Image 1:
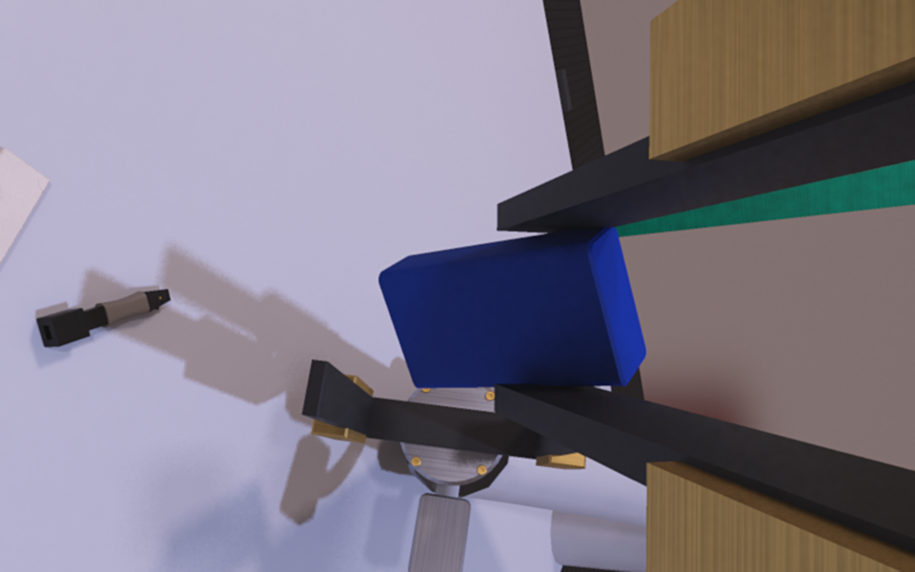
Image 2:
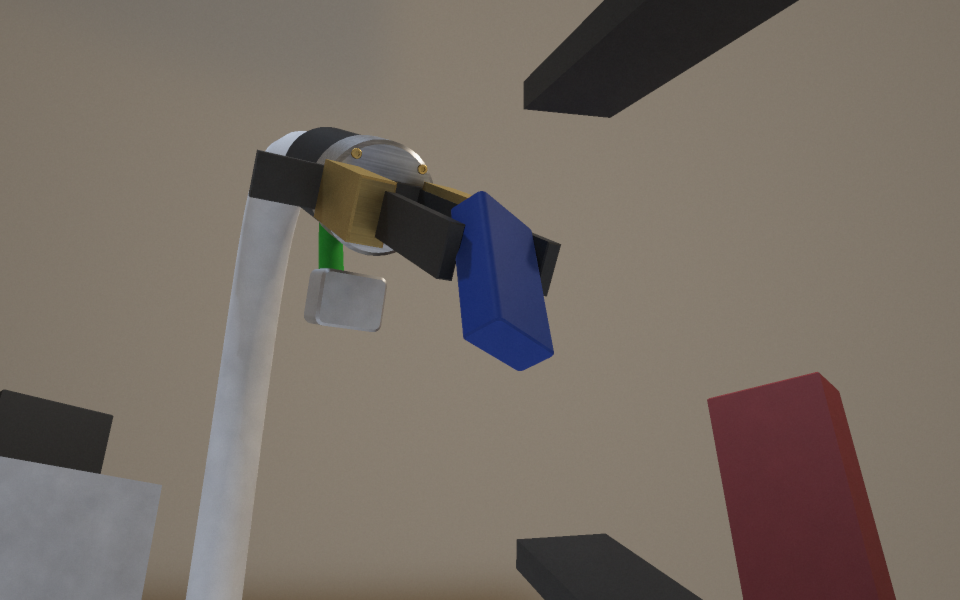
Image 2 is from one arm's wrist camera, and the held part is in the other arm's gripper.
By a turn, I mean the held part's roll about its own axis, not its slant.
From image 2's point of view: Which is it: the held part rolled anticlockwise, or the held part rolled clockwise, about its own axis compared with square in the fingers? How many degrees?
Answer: 24° clockwise
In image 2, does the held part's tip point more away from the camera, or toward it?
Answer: Toward
